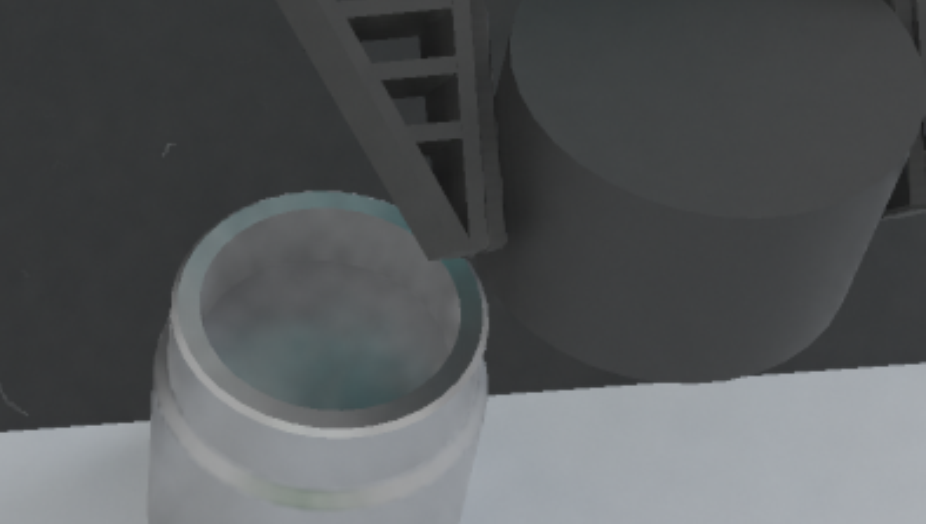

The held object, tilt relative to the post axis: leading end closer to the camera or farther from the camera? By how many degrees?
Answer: Closer, 1°
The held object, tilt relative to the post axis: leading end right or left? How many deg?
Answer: Left, 1°
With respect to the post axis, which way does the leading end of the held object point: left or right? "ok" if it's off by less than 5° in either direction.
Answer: ok
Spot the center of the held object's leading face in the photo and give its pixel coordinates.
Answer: (657, 236)
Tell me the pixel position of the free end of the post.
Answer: (329, 306)
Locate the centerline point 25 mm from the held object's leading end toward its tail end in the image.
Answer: (715, 65)
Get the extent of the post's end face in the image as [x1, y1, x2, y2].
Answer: [178, 192, 482, 428]
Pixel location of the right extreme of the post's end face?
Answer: (480, 336)
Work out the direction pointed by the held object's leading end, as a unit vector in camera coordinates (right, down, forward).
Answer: [0.02, 0.57, 0.82]
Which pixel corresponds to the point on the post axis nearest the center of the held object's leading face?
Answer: (337, 245)
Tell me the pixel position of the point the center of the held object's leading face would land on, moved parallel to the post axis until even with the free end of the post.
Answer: (638, 297)
